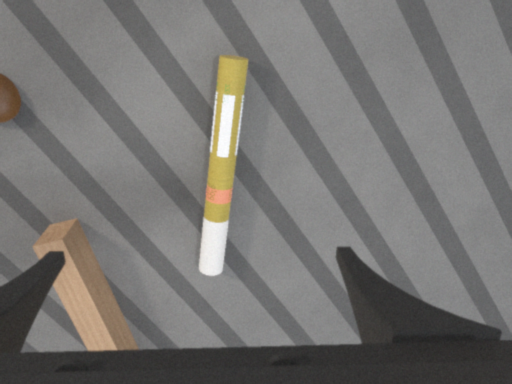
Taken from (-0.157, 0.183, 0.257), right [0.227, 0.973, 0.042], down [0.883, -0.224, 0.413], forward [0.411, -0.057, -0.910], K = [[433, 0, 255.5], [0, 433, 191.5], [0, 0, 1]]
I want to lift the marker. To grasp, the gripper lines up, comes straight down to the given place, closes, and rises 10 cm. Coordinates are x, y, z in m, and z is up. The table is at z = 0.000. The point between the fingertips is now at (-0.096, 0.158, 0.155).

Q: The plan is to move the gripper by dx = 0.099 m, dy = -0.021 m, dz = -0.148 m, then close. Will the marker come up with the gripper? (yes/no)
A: yes

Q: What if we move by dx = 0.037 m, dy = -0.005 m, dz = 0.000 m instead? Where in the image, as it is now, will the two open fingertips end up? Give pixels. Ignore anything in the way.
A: (99, 358) and (339, 352)

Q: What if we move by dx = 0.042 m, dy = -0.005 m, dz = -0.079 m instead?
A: (151, 240) and (305, 238)
